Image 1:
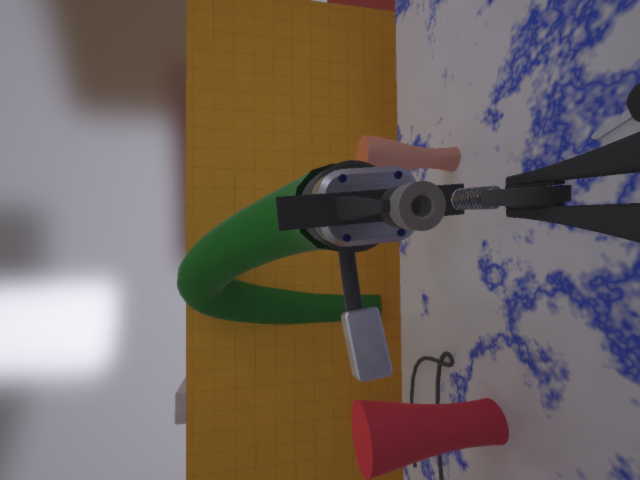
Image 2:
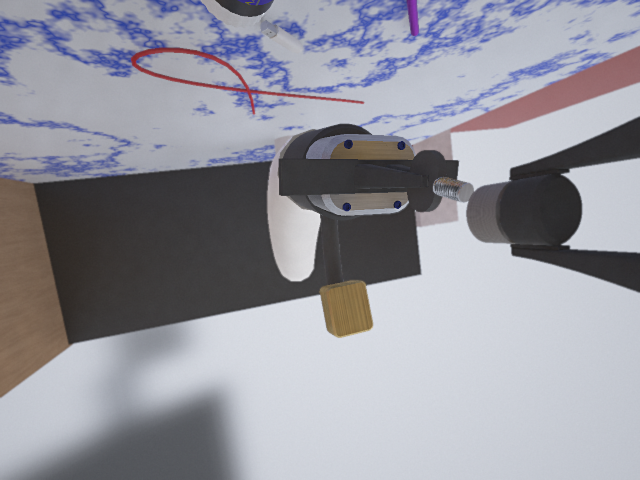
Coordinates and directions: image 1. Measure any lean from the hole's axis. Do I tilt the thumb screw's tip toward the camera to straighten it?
No.
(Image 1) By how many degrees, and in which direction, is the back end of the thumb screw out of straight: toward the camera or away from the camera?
19°, away from the camera
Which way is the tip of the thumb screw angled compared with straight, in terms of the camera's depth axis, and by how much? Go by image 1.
Toward the camera, 19°
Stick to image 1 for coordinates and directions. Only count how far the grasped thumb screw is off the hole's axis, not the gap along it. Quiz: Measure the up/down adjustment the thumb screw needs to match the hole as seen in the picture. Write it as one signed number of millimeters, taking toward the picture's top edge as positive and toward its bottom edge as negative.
-2.0 mm
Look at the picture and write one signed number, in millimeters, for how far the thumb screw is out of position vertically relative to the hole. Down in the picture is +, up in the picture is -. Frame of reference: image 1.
-2.0 mm
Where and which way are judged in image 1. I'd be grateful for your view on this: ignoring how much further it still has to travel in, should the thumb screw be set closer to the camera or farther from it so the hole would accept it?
closer
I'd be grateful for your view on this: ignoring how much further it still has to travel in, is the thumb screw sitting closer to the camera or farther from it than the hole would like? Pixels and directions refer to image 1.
farther
